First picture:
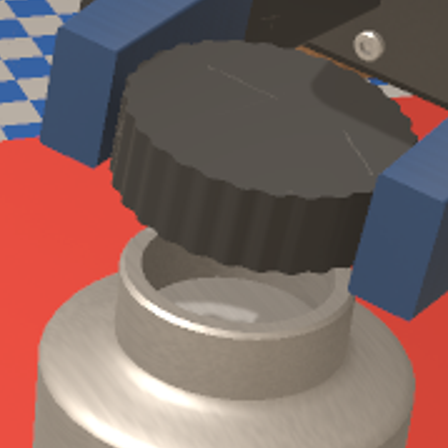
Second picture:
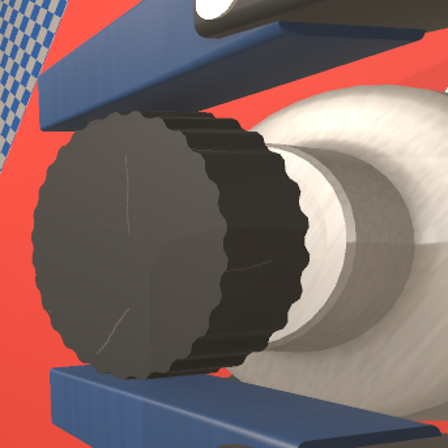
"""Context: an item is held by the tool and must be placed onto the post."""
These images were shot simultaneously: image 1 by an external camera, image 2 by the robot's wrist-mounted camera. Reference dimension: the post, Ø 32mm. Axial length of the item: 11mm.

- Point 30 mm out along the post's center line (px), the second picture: (62, 233)
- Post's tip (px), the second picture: (235, 246)
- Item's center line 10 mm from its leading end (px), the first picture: (269, 124)
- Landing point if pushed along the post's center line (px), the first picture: (244, 267)
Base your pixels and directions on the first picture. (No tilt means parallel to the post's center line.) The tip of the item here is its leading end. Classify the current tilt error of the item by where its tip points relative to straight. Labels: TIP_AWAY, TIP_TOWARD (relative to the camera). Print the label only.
TIP_AWAY
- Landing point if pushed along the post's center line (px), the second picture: (240, 249)
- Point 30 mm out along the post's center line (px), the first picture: (262, 68)
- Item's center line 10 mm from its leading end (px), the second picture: (114, 246)
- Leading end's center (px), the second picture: (173, 244)
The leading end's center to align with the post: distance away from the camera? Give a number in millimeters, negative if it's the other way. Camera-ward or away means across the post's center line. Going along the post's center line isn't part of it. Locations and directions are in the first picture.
-1
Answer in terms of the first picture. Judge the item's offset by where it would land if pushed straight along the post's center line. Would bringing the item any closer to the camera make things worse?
No
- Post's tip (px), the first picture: (238, 268)
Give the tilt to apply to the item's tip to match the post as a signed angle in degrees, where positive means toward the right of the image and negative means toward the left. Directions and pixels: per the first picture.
+5°
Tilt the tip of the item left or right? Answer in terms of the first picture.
Right
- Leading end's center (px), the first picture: (254, 189)
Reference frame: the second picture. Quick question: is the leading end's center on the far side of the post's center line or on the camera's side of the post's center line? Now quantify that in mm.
1 mm to the camera's side
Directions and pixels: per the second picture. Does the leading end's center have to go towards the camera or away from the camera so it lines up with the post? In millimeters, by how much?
1 mm away
